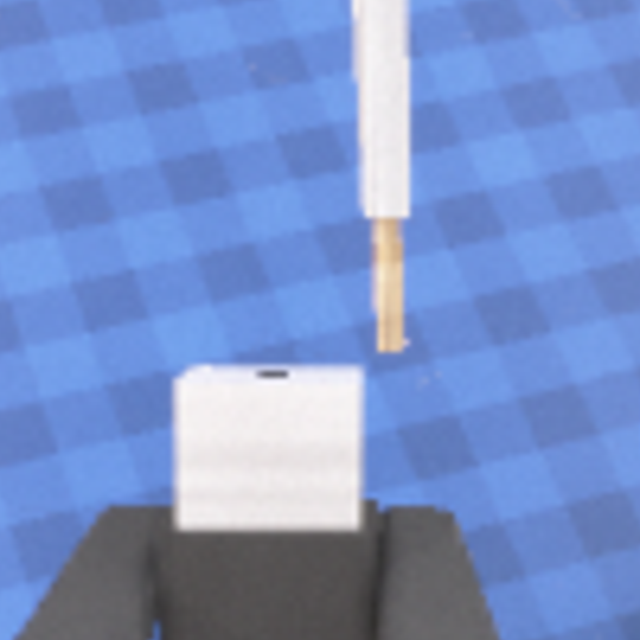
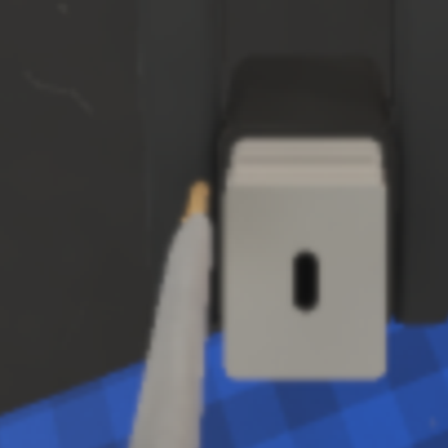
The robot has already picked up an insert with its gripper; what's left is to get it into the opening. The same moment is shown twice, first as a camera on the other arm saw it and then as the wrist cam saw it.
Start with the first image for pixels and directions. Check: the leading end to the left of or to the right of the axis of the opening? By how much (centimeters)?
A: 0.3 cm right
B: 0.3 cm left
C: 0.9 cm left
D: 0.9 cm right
D

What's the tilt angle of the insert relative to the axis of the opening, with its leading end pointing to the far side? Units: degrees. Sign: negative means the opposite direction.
0

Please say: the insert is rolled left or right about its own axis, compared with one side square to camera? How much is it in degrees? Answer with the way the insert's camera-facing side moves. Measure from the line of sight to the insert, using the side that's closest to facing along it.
Can't tell exactly from this view: somewhere between 36° left and 16° right. I'd look again from closer, or from another side.

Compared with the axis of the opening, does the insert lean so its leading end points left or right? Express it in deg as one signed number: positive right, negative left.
2

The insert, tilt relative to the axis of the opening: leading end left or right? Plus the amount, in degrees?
Right, 2°

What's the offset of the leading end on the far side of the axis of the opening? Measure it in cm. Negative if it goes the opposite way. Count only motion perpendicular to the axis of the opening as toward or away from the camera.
-0.8

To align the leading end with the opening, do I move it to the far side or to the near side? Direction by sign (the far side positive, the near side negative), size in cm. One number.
0.8

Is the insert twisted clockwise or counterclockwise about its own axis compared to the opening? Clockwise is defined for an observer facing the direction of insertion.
Clockwise
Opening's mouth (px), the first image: [272, 374]
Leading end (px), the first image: [391, 350]
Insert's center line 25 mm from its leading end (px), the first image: [380, 12]
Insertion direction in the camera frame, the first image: [-0.01, 0.99, 0.11]
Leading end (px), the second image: [195, 206]
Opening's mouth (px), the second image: [305, 281]
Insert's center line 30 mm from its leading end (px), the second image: [169, 398]
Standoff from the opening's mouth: 0.2 cm
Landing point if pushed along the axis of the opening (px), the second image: [198, 195]
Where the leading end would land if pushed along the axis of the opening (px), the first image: [391, 382]
